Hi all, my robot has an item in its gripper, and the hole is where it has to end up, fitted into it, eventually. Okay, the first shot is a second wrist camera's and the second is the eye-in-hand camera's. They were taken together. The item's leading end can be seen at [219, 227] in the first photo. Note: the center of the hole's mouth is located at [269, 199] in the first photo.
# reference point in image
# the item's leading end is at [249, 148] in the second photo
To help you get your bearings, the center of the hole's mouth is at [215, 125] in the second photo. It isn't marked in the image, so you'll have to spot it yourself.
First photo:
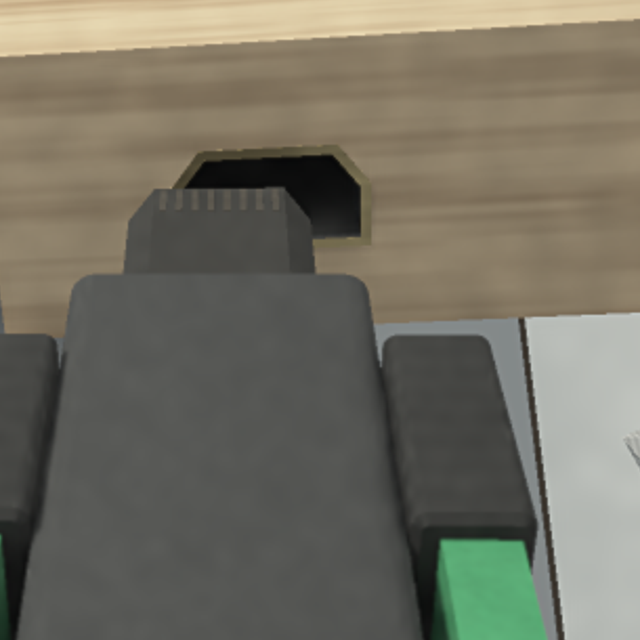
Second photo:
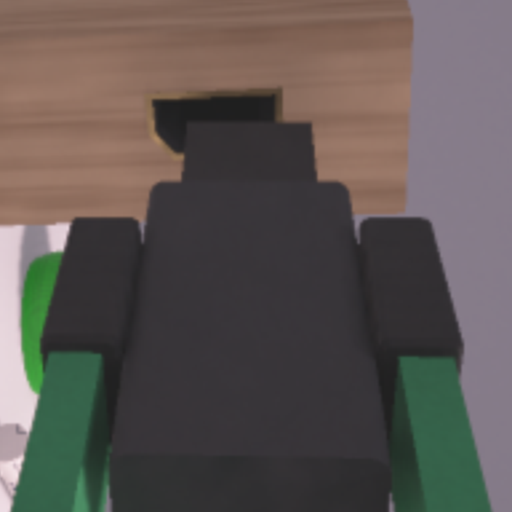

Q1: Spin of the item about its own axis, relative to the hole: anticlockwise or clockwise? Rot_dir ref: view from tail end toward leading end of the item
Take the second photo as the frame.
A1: clockwise
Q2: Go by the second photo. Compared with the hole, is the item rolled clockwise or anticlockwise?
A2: clockwise
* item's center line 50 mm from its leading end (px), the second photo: [248, 470]
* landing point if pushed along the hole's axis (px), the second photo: [249, 126]
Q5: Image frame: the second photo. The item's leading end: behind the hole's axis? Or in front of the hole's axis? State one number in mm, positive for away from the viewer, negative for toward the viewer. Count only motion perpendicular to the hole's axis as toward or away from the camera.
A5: 0.0
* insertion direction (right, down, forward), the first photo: [0.05, -0.51, 0.86]
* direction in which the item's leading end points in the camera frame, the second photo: [0.06, -0.53, 0.85]
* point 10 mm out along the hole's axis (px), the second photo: [212, 168]
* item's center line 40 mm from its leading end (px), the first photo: [218, 570]
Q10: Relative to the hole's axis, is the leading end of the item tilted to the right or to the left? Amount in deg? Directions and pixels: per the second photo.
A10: 0 deg
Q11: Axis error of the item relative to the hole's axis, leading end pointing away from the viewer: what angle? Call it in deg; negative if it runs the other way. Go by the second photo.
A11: 1
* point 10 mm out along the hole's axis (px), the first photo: [274, 260]
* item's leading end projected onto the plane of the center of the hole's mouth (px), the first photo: [218, 197]
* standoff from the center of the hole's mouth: 5.1 mm
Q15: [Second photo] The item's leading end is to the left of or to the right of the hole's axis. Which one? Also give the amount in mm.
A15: right, 4.1 mm
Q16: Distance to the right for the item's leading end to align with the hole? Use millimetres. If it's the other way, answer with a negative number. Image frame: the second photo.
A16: -4.1
